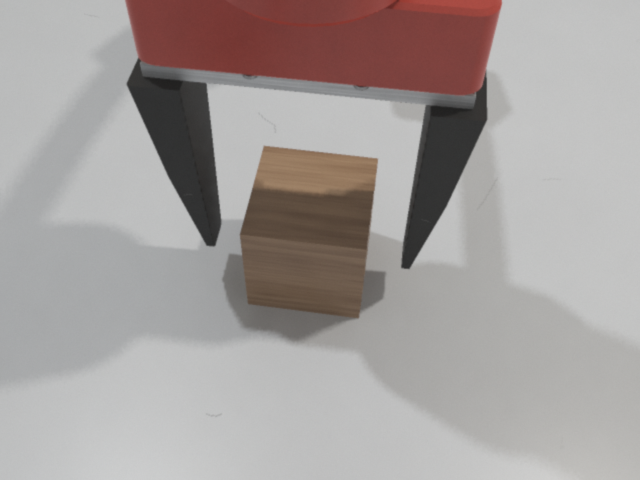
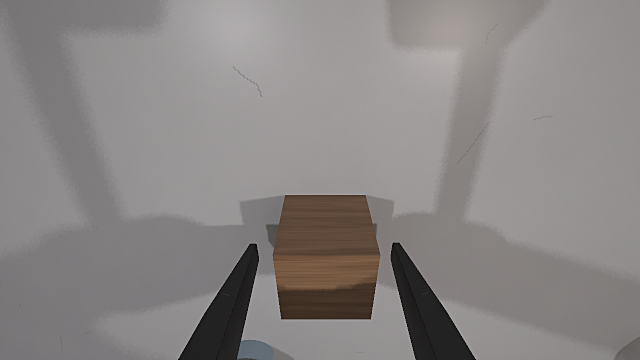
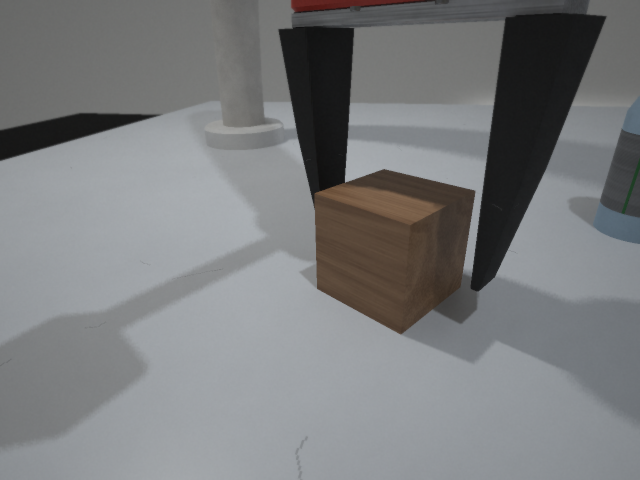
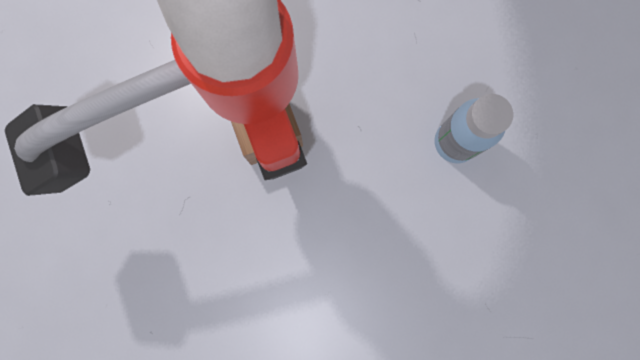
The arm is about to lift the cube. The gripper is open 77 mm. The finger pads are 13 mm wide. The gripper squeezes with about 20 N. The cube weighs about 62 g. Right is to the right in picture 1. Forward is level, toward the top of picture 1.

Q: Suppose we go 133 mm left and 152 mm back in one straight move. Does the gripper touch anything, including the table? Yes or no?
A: Yes
